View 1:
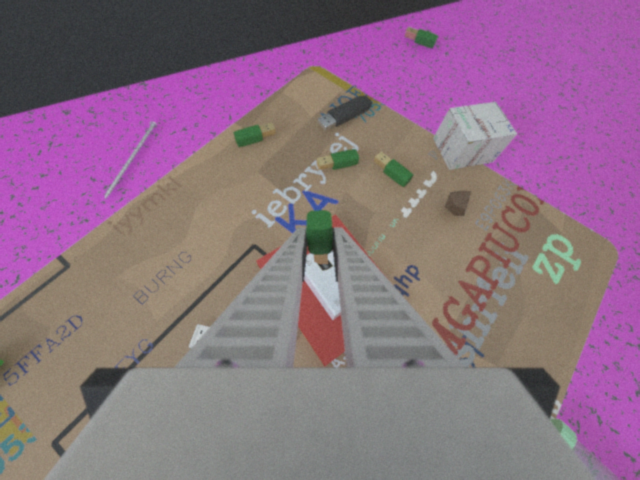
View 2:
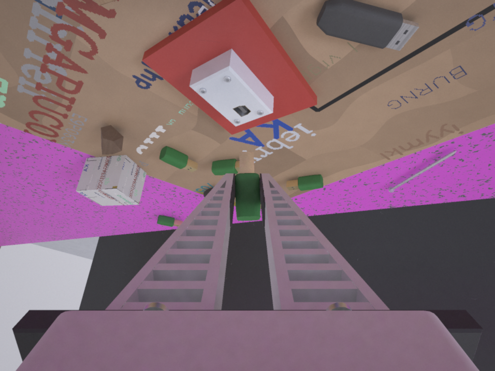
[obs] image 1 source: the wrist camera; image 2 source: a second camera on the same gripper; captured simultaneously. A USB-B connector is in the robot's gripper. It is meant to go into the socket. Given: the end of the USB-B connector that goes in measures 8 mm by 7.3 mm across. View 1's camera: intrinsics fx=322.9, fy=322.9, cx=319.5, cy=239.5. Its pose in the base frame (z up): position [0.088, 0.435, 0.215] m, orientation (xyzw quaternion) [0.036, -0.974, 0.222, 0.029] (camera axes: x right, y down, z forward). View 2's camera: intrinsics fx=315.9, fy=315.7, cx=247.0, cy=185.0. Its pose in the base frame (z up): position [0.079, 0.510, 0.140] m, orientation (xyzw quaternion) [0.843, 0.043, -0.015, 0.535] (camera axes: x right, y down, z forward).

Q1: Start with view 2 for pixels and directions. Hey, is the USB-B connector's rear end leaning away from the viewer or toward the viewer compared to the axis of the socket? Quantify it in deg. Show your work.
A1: If it were straight, the USB-B connector would be seen about 59° from end-on
It's seen about 67° from end-on
Its rear end leans 67 - 59 = 8° away from the viewer, so its leading end points toward the viewer
=> 8° away

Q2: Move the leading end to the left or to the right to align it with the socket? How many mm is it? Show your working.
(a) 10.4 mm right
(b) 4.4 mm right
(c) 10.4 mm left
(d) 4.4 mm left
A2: Leading end at (246, 154), socket at (242, 110)
Gap along the axis ≈ 36.6 mm
Pushed straight in, it lands at (251, 99)
Its miss has a component of 7.6 px to the right
Scale that way ≈ 1.72 px/mm
Offset = 7.6 / 1.72 = 4.4 mm
=> d

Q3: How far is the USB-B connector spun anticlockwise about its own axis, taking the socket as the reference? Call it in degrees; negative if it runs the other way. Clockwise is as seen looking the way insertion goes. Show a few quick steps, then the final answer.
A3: Across its leading end, its midline runs from (239, 154) to (253, 154)
Matched to the socket, that would run from (240, 156) to (252, 152)
So it's rolled about 35° clockwise
=> -35

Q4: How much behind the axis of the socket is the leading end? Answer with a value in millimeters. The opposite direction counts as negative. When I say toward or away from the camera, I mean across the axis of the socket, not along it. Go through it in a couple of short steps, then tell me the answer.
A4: View 2: leading end at (246, 154), socket at (242, 110)
View 1: leading end at (320, 257), socket at (324, 264)
Let g be the gap along the axis, d the offset away from view 2's camera, and s the offset to the right in view 2
s ≈ 4.4 mm
In view 2 it looks 21.8 mm out along the axis: 0.78 g + 0.62 d - 0.01 s = 21.8
In view 1 it looks 2.9 mm out along the axis: 0.37 g + 0.92 d - 0.15 s = 2.9
Solving: g = 36.6 mm, d = -10.9 mm
=> -10.9
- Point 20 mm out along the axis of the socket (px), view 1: (327, 251)
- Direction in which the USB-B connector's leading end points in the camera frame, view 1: [0.03, 0.55, 0.83]
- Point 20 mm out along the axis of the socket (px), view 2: (239, 138)
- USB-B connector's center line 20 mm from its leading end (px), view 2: (247, 191)
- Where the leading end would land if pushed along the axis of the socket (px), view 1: (316, 279)

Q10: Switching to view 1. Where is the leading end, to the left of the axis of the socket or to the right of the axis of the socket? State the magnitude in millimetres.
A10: 2.9 mm left

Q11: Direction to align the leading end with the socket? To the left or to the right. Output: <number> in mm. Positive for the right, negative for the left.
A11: 2.9

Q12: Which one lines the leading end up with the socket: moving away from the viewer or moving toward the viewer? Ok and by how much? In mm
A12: 11.5 mm away

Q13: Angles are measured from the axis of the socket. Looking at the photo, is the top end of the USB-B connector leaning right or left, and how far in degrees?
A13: Left, 7°

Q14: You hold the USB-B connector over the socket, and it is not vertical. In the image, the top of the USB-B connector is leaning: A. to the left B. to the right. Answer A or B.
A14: A
